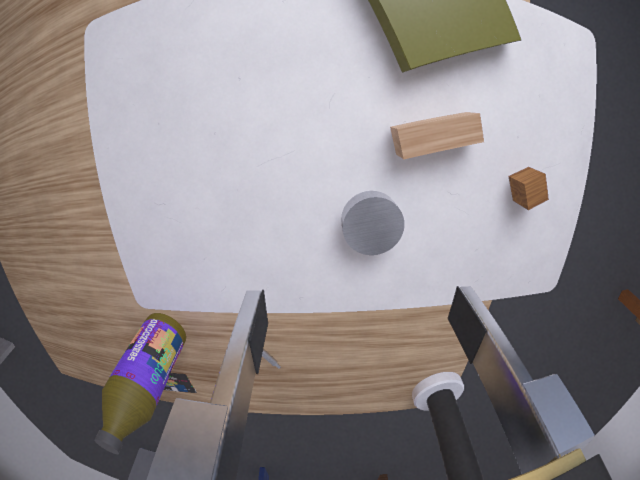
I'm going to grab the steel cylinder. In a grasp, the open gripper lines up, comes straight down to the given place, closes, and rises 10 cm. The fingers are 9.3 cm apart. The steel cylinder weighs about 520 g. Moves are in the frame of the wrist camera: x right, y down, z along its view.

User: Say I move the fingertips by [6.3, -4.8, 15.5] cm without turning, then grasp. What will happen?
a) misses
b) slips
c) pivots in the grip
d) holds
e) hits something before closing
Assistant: e
